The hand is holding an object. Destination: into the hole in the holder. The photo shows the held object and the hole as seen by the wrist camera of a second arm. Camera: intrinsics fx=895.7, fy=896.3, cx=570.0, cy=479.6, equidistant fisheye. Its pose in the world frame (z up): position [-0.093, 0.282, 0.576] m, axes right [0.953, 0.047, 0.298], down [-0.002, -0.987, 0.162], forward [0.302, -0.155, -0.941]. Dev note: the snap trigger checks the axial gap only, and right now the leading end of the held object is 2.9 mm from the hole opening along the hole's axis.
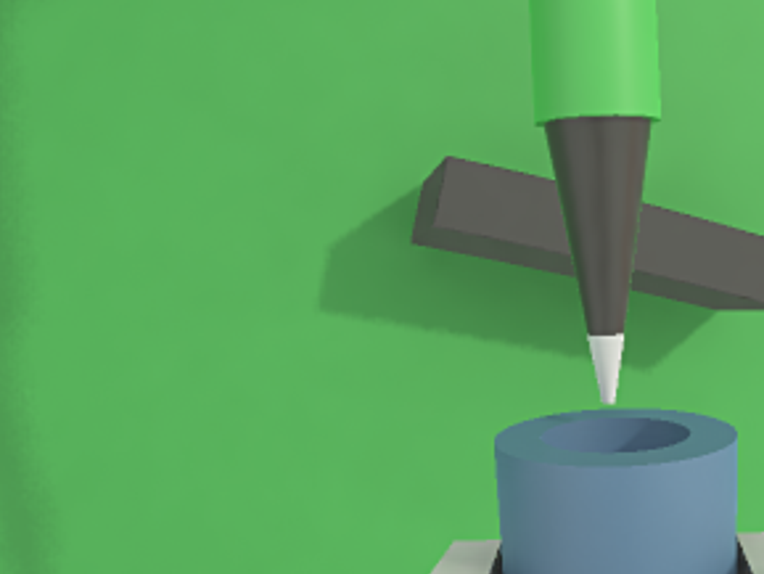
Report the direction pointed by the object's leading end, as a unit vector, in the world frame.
[0.12, -0.99, -0.10]
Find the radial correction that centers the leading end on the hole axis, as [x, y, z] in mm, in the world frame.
[-1.1, -0.7, 5.6]
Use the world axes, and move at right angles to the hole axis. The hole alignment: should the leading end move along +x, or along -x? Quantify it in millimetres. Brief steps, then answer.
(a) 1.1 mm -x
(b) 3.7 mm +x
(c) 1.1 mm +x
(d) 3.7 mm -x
Move right ≈ 0.8 mm, along [0.94, 0.08, 0.34]
Move to the far side ≈ -5.7 mm, along [0.33, 0.13, -0.94]
x: 0.8 × 0.94 + -5.7 × 0.33 = -1.1 mm
Final answer: a
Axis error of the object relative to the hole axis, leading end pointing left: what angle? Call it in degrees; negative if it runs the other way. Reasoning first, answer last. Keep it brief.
Leading end at (608, 402)
30 mm back along its center line: (599, 173)
If it were straight, that would be at (599, 173)
The difference has a component of 0.0 px right
At about 7.87 px/mm, that's 0.0 / 7.87 = 0.0 mm
Its back end leans asin(0.0 / 30) = 0° that way
Final answer: 0
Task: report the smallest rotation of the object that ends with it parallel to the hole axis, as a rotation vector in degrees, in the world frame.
[0, 0, 0]
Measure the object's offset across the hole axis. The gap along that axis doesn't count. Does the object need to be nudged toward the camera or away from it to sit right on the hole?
Toward it
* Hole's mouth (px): (615, 433)
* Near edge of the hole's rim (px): (616, 452)
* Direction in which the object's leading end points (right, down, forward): [0.04, 0.96, 0.28]
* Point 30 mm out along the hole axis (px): (607, 194)
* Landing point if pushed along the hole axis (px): (608, 423)
